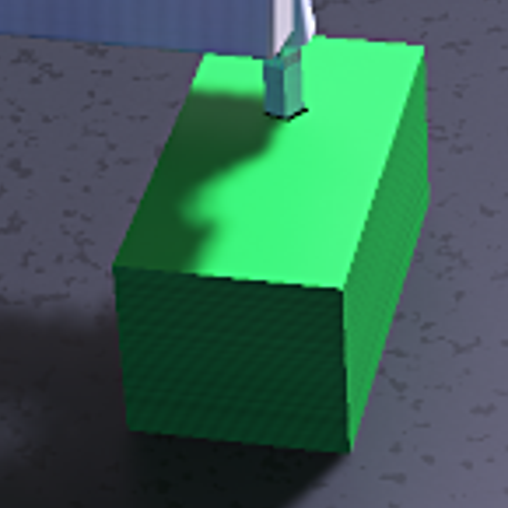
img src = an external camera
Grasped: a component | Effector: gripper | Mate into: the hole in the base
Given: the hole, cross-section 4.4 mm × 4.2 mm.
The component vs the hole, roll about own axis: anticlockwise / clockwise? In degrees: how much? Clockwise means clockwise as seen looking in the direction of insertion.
Unclear from this view: somewhere between 4.0° clockwise and 33.0° anticlockwise. A closer look or another angle would help.
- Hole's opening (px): [286, 108]
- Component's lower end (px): [284, 106]
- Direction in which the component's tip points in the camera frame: [0.03, 0.85, 0.52]
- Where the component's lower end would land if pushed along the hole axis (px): [284, 108]
